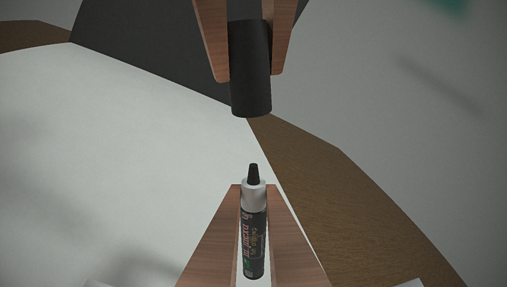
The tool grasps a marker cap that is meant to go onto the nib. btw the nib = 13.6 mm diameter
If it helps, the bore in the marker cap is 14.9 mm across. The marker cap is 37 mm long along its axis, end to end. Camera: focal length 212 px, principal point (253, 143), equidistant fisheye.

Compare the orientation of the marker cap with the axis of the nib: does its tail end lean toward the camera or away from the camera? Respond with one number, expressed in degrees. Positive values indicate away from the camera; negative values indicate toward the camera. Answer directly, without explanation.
-5

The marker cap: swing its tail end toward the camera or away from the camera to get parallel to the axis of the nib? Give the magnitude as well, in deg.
5° away

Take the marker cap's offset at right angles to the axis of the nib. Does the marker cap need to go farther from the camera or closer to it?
Farther from the camera, by 2.3 mm.

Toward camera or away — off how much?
2.3 mm toward the camera.
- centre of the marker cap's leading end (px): (251, 111)
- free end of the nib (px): (253, 164)
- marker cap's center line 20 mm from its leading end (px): (247, 63)
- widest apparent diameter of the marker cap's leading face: 40 px
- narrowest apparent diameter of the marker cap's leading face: 13 px
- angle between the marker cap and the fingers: 8°
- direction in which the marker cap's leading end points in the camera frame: [0.08, 0.88, 0.46]
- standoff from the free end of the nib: 27.0 mm
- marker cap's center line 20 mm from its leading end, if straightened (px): (251, 63)
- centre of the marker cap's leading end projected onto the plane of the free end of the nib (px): (252, 167)
